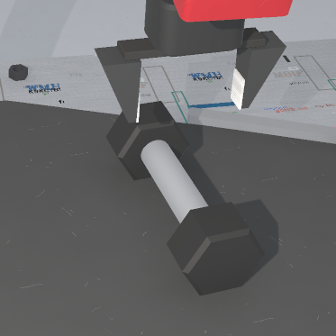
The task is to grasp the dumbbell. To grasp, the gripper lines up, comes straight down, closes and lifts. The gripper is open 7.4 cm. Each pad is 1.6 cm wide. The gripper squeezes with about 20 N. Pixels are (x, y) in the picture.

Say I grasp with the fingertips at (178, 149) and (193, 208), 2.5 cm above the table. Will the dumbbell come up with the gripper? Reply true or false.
false
